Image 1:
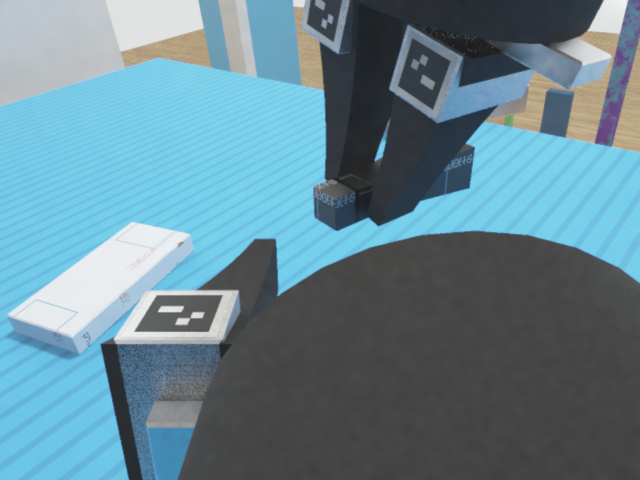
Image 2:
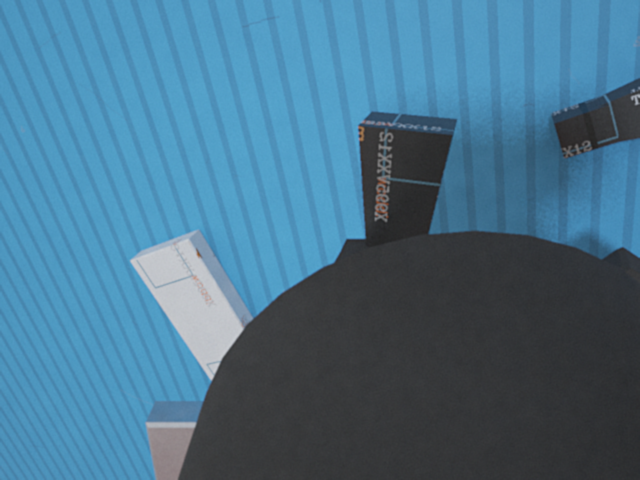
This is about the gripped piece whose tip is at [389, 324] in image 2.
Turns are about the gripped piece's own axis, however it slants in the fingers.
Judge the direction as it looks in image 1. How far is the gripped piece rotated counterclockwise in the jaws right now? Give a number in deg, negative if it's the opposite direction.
16
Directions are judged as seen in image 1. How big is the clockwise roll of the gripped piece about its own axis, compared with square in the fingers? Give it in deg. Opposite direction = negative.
-16
